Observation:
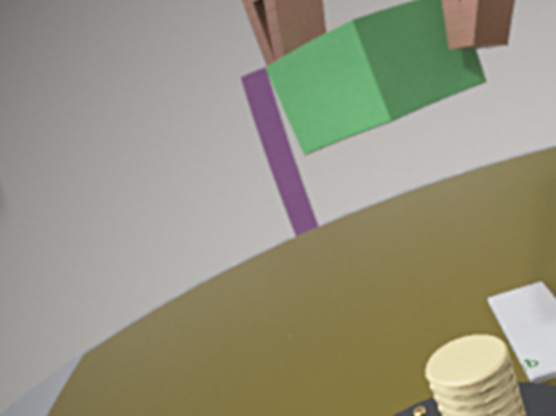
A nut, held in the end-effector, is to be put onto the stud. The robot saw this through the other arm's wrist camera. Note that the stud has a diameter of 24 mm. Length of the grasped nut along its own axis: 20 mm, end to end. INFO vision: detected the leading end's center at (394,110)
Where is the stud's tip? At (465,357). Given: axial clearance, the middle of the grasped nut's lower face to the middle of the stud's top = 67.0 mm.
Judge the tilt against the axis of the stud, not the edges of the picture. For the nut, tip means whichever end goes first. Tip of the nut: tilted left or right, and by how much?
Right by 6°
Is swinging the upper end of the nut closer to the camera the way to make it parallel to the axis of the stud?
no
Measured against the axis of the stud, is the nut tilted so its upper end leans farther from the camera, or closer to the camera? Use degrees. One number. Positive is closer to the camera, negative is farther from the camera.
+2
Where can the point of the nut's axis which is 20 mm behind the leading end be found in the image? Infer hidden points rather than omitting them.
(363,29)
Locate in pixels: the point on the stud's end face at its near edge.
(472,378)
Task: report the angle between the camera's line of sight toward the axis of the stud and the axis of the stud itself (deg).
59°
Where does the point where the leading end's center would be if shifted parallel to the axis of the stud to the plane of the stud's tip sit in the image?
(468,360)
